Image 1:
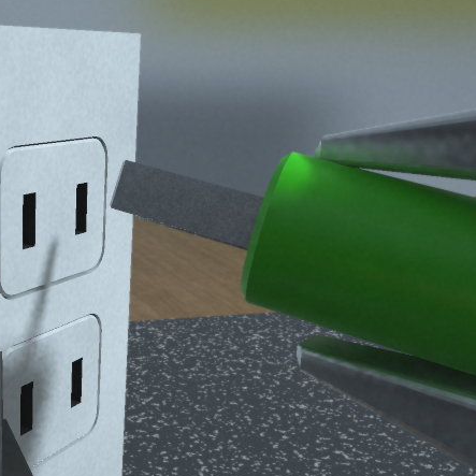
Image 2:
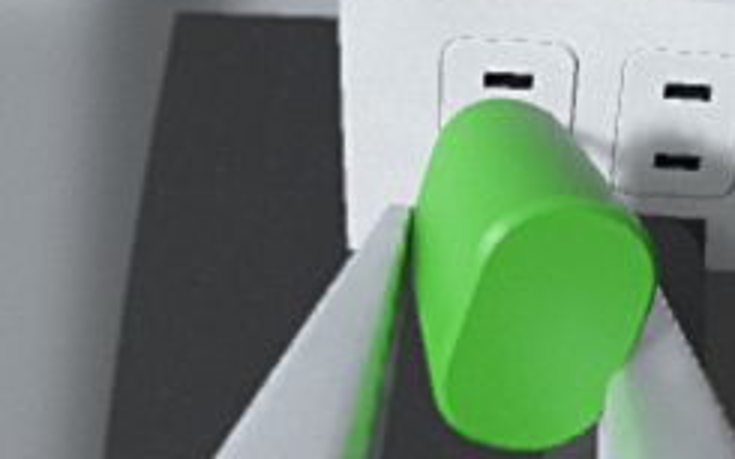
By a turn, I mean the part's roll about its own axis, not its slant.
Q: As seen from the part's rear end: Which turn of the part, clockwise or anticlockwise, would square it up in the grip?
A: anticlockwise
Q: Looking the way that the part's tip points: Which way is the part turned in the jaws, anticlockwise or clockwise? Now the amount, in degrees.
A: 15.6° clockwise
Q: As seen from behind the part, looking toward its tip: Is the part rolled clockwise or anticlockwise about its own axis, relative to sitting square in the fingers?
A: clockwise
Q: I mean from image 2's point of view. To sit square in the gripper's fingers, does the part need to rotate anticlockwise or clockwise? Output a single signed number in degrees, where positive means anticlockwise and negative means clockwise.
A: 15.6
